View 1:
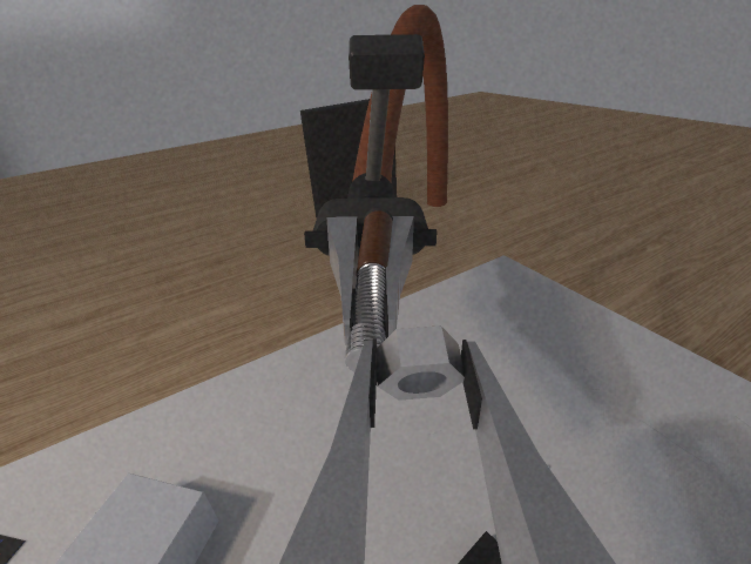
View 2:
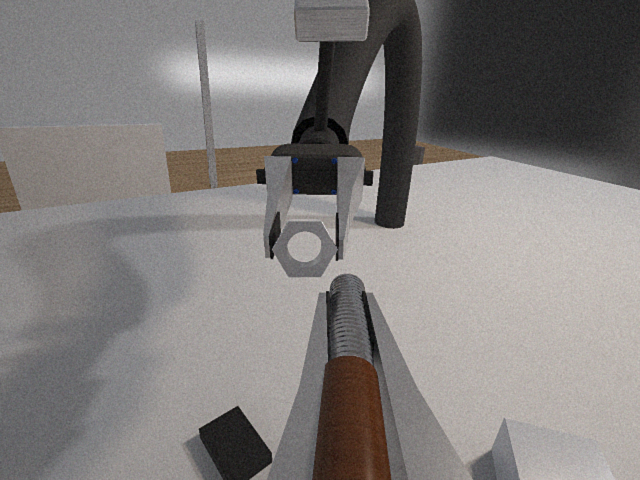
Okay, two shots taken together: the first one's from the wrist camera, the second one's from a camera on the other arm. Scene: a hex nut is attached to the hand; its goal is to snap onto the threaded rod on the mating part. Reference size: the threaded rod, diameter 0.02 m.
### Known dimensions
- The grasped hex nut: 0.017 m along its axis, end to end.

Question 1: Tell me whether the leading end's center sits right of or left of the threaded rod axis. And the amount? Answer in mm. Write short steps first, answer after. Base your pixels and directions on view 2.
Leading end at (305,249), threaded rod at (347,288)
Gap along the axis ≈ 6.8 mm
Pushed straight on, it lands at (303,254)
Its miss has a component of 46.9 px left
Scale that way ≈ 1.82 px/mm
Offset = 46.9 / 1.82 = 25.8 mm
Final answer: Left, 25.8 mm

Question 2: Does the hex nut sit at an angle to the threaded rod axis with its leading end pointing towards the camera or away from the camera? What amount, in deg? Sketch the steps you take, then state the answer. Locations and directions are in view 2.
Leading end at (305,249)
10 mm back along its center line: (304,247)
If it were straight, that would be at (306,243)
The difference has a component of 3.7 px away from the camera
At about 1.58 px/mm, that's 3.7 / 1.58 = 2.3 mm
Its rear end leans asin(2.3 / 10) = 13° that way, so its leading end points towards the camera
Final answer: Towards, 13°

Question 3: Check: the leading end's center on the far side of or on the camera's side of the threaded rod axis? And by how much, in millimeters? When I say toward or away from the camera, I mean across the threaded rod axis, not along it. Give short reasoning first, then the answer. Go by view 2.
View 2: leading end at (305,249), threaded rod at (347,288)
View 1: leading end at (416,346), threaded rod at (364,362)
Let g be the gap along the axis, d the offset away from view 2's camera, and s the offset to the right in view 2
s ≈ -25.7 mm
In view 2 it looks 21.7 mm out along the axis: 0.47 g - 0.87 d - 0.12 s = 21.7
In view 1 it looks -9.0 mm out along the axis: 0.76 g + 0.63 d + 0.12 s = -9.0
Solving: g = 6.9 mm, d = -17.7 mm
Final answer: Camera's side, 17.7 mm

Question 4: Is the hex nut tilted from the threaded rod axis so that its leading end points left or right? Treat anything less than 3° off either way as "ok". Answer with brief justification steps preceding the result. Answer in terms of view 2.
Leading end at (305,249)
10 mm back along its center line: (304,247)
If it were straight, that would be at (306,243)
The difference has a component of 1.8 px left
At about 1.7 px/mm, that's 1.8 / 1.7 = 1.1 mm
Its rear end leans asin(1.1 / 10) = 6° that way, so its leading end points right
Final answer: Right
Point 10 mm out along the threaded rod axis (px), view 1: (362,379)
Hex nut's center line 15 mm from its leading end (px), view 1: (421,378)
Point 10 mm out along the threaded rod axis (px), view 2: (346,280)
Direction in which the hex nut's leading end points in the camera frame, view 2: [0.07, 0.12, -0.99]
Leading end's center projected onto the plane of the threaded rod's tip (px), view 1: (416,335)
